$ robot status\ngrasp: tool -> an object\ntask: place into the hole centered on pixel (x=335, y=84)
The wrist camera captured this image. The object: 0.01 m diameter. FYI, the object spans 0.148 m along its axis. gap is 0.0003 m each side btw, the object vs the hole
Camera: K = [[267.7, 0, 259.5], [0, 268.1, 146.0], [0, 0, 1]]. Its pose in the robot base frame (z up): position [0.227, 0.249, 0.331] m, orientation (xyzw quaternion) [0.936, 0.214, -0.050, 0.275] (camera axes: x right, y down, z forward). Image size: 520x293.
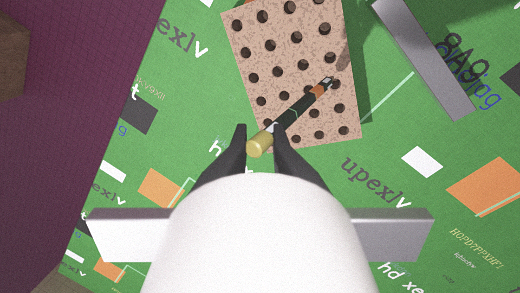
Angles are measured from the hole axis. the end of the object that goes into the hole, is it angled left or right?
right
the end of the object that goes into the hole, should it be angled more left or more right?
left
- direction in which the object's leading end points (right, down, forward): [0.48, -0.44, 0.75]
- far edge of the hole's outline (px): (335, 89)
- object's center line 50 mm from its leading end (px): (316, 92)
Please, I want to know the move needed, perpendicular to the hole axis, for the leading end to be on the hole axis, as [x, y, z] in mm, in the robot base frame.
[6.5, -8.6, 0.0]
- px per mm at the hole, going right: 1.1
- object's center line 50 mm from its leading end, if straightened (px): (335, 94)
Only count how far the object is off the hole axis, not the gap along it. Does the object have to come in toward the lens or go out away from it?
out
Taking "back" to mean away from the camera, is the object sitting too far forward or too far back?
too far forward
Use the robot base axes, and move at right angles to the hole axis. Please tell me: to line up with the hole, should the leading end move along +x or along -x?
+x
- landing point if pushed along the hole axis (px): (333, 73)
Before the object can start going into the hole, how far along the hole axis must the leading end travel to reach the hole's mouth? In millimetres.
Hard to tell from this far: about 0 to 22 mm. A closer look would settle it.
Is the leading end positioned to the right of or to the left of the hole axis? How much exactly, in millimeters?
left, 0.5 mm
